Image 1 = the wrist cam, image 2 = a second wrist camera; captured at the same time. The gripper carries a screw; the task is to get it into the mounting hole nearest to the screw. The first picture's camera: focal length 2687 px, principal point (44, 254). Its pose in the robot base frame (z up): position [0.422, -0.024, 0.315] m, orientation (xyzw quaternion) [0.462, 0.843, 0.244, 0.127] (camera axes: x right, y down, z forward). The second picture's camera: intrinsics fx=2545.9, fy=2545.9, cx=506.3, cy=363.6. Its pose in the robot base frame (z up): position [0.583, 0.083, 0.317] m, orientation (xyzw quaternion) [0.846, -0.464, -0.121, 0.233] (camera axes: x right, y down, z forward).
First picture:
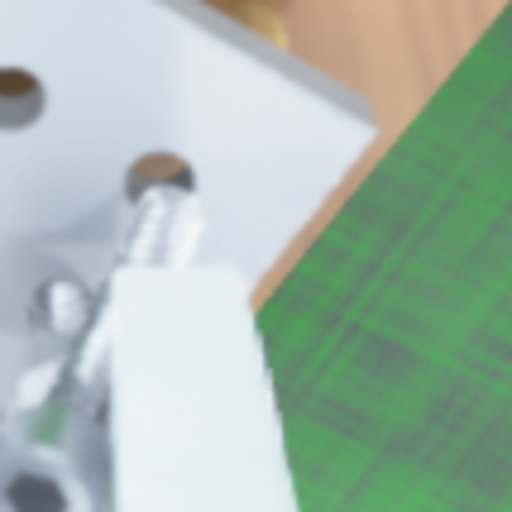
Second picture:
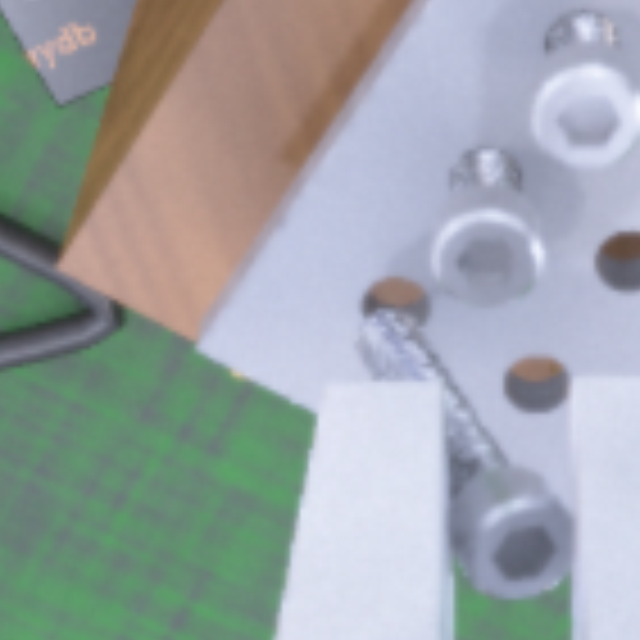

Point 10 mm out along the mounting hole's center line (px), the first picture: (166, 256)
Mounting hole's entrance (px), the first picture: (159, 182)
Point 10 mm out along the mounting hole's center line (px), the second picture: (392, 374)
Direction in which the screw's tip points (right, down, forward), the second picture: [-0.31, -0.44, 0.84]
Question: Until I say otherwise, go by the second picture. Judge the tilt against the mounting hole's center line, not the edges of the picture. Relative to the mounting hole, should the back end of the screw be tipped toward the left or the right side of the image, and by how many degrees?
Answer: Toward the left side, 17 degrees
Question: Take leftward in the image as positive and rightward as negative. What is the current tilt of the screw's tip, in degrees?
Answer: 17°
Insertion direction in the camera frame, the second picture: [-0.01, -0.51, 0.86]
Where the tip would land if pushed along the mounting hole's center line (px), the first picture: (168, 183)
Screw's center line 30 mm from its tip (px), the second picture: (512, 534)
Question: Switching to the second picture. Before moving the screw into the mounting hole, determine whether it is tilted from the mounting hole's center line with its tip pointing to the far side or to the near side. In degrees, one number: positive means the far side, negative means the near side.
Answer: 4
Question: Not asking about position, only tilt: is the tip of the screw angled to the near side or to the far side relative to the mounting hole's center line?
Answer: Far side
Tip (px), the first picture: (172, 215)
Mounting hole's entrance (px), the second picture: (396, 307)
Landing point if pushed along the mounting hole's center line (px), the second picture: (387, 307)
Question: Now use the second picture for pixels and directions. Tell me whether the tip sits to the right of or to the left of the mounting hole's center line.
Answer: Left
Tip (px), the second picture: (385, 336)
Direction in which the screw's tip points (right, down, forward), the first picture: [0.29, -0.55, 0.78]
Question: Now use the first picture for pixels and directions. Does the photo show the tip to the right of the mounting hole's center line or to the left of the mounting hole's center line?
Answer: Right
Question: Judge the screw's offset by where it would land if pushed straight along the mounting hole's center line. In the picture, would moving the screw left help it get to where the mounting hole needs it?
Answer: Yes
